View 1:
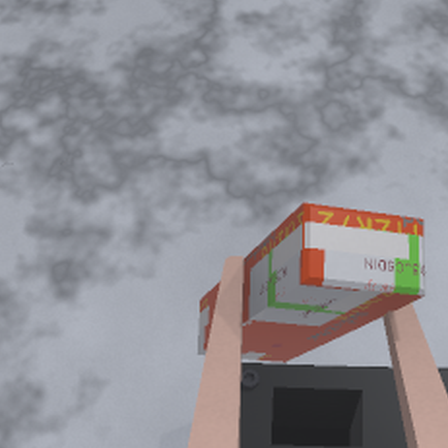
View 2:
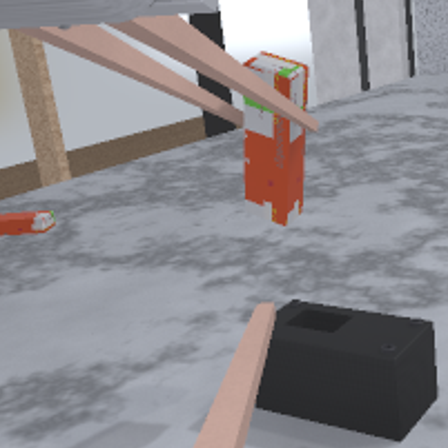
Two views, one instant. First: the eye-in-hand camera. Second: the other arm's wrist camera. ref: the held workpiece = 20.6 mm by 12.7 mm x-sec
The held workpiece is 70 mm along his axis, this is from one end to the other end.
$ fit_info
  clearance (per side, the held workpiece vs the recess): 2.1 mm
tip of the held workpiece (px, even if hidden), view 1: [241, 331]
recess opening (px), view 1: [317, 417]
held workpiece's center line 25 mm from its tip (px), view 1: [276, 309]
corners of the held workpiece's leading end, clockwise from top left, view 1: [202, 304], [281, 312], [280, 358], [200, 351]
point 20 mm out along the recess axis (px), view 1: [322, 391]
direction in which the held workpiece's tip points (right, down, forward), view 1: [-0.29, 0.36, 0.89]
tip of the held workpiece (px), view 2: [273, 213]
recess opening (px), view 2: [318, 320]
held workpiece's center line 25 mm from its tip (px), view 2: [274, 164]
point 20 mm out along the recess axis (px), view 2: [314, 277]
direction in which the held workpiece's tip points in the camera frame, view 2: [-0.11, 0.79, 0.60]
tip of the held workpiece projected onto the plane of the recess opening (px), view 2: [286, 310]
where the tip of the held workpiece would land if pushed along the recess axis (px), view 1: [245, 400]
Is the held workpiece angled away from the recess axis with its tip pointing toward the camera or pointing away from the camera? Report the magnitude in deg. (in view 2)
away, 21°
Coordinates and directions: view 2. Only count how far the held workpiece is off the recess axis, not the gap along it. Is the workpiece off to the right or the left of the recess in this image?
The left
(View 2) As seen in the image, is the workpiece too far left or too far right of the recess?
Too far left
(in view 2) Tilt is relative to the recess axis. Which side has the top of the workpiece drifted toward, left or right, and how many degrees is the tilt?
Right, 7°
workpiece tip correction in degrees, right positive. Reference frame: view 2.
7
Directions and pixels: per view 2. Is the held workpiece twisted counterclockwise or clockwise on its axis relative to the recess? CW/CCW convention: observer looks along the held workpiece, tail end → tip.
counterclockwise
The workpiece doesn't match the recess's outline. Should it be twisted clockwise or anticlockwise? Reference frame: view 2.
clockwise
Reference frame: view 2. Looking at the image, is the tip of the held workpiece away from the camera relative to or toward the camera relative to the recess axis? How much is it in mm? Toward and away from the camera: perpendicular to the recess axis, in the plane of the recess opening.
away, 15.3 mm
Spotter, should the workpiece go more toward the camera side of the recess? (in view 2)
Yes
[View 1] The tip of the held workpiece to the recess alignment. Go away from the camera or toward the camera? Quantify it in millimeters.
toward, 3.6 mm
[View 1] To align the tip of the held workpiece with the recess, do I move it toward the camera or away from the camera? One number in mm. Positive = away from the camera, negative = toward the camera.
-3.6
